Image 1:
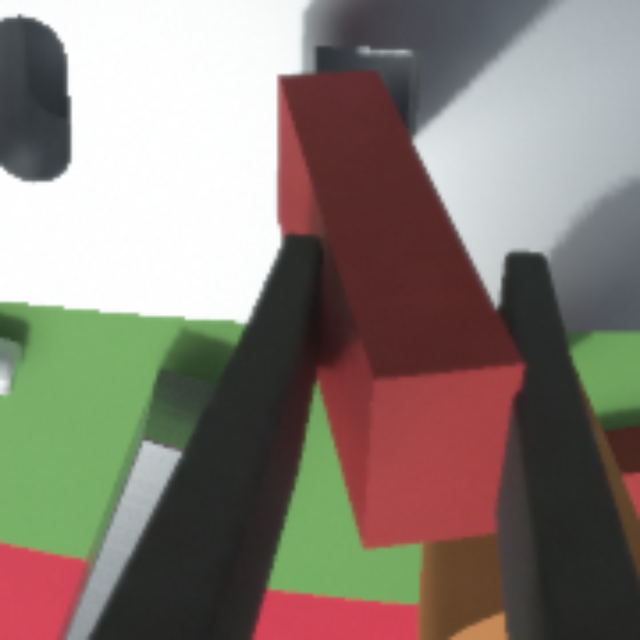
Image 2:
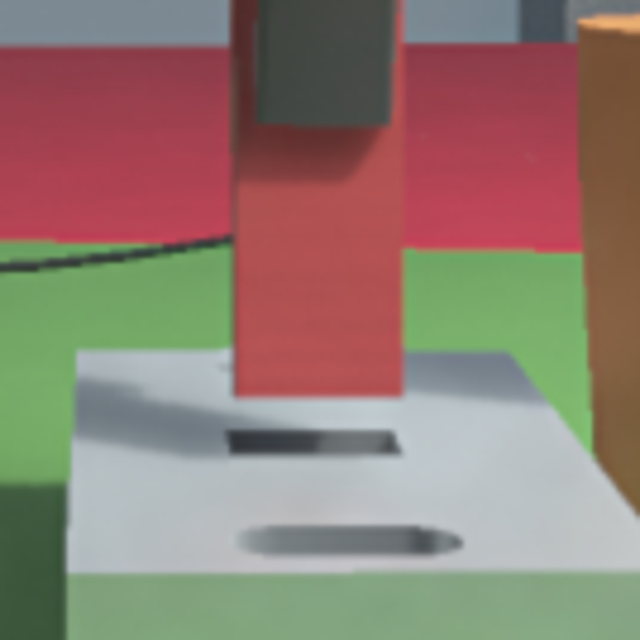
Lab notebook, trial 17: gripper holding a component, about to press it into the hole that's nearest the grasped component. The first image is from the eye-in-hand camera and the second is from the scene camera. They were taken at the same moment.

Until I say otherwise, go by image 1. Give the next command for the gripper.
Swing the component's rear end 11.5 degrees left, pivoting on its tip. Shift the component 6 mm right. Then slide it straight in.

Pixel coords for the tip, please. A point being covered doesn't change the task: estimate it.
(325, 145)

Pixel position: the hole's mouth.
(364, 123)

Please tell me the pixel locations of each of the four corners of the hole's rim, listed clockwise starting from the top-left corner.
(314, 46), (421, 51), (410, 195), (310, 191)

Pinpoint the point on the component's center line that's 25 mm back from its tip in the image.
(355, 230)

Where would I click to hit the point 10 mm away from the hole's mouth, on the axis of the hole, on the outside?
(363, 153)

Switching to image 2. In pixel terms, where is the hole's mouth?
(313, 442)

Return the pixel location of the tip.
(316, 397)

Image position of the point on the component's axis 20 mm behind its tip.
(315, 263)

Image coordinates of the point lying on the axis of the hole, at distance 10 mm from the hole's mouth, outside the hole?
(314, 378)

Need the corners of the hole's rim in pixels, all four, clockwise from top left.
(225, 429), (392, 429), (404, 455), (230, 455)

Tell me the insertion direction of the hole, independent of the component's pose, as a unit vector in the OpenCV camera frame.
[-0.01, 0.96, 0.28]

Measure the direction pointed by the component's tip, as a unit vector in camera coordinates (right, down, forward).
[0.01, 1.00, 0.09]

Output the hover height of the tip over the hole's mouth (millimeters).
8

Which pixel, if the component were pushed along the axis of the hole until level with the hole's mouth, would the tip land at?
(314, 451)

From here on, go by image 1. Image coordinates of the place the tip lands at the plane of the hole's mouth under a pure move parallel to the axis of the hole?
(327, 120)
